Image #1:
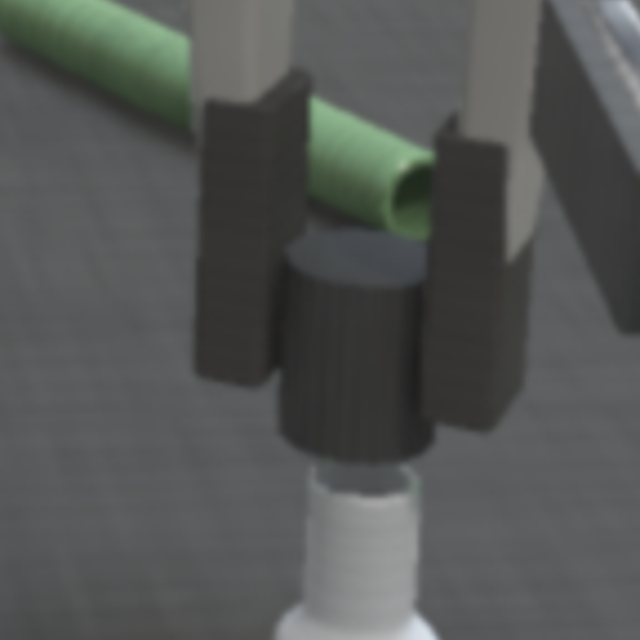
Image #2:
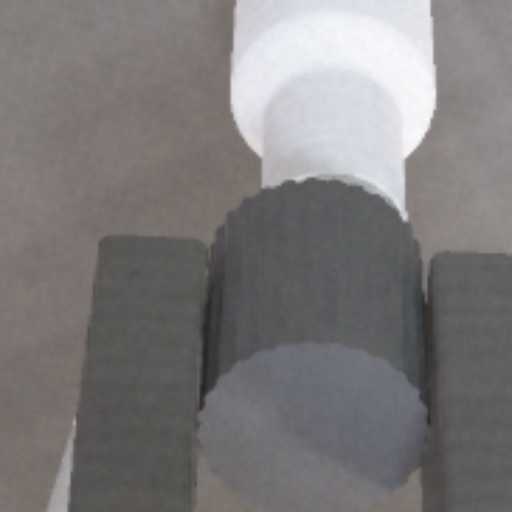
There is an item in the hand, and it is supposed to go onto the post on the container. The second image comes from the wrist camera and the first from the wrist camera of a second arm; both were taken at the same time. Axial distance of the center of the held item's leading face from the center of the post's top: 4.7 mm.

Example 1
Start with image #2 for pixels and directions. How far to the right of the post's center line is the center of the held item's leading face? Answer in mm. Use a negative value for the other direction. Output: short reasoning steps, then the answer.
Leading end at [315, 265], post at [333, 231]
Gap along the axis ≈ 4.7 mm
Pushed straight on, it lands at [316, 228]
Its miss has a component of 16.9 px to the left
Scale that way ≈ 13.05 px/mm
Offset = 16.9 / 13.05 = 1.3 mm
=> -1.3
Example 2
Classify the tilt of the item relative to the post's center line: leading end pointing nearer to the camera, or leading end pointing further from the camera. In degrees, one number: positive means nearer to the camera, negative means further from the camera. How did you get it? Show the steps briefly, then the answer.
If it were straight, the item would be seen about 37° from end-on
It's seen about 37° from end-on
Its tail end leans 37 - 37 = 0°
=> 0
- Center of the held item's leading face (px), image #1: [355, 432]
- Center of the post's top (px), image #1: [365, 477]
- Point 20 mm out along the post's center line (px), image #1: [374, 296]
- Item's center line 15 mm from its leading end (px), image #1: [362, 295]
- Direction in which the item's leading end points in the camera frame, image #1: [0.00, 0.97, 0.25]
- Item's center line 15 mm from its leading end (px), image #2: [314, 393]
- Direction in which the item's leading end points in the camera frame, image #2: [-0.05, -0.61, 0.79]
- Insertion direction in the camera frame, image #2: [-0.05, -0.61, 0.79]
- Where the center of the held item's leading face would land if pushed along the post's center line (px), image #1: [353, 474]
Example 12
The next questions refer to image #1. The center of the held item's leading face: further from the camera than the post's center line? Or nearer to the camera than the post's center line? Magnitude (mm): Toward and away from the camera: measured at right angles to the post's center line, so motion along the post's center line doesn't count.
Further, 0.6 mm
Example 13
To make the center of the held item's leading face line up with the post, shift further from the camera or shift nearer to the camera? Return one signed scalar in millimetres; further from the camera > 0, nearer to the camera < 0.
-0.6
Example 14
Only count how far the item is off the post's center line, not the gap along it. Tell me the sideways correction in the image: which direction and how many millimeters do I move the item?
Right, 1.2 mm
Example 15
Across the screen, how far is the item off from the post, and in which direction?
1.2 mm to the left
